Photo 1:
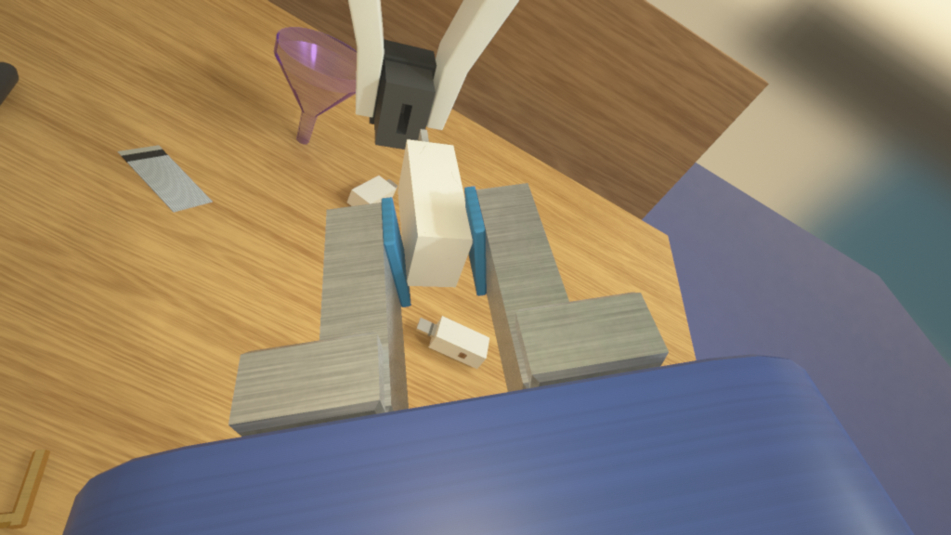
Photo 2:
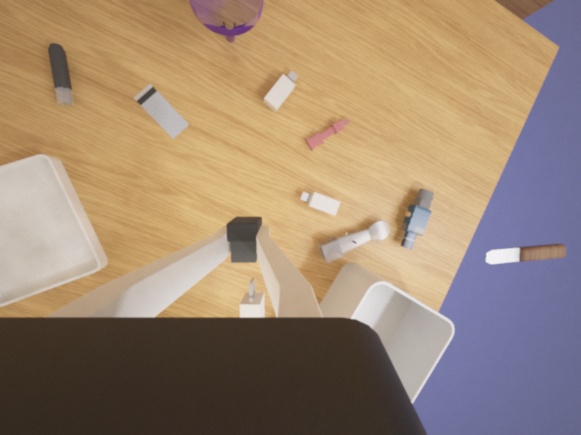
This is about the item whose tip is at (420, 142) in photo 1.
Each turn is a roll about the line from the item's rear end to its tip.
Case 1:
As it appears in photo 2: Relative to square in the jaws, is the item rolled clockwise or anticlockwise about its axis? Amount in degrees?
Anticlockwise, 17°
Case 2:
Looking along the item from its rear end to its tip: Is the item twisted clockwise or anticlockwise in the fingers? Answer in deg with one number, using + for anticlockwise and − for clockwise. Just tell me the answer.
-17
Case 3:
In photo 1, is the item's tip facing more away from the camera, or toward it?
Away
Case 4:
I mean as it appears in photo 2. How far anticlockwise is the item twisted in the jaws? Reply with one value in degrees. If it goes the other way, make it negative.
17
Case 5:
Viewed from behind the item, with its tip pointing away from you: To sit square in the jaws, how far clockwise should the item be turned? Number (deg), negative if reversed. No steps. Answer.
-17
